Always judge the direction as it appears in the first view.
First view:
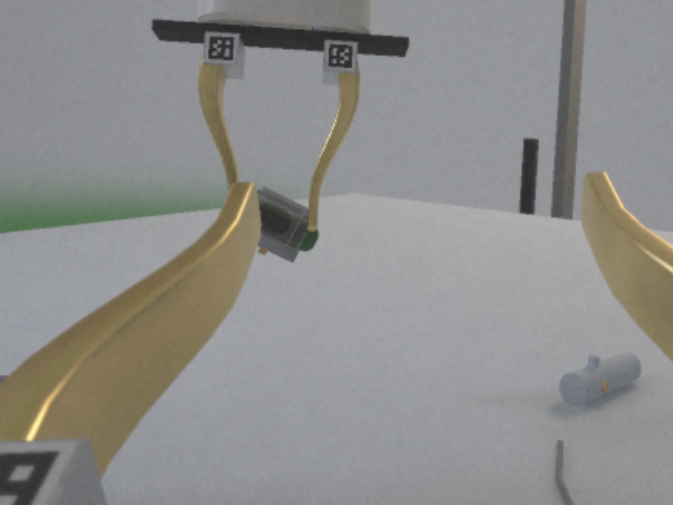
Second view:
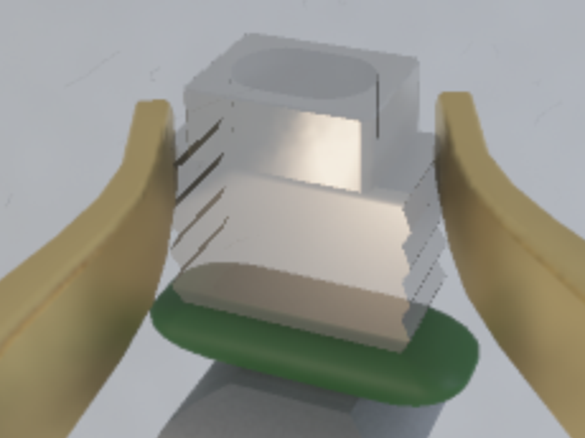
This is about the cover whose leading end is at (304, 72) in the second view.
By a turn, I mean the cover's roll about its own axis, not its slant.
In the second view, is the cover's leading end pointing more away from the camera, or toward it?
Toward
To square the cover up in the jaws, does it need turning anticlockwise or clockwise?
Anticlockwise
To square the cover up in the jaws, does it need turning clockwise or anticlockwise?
Anticlockwise
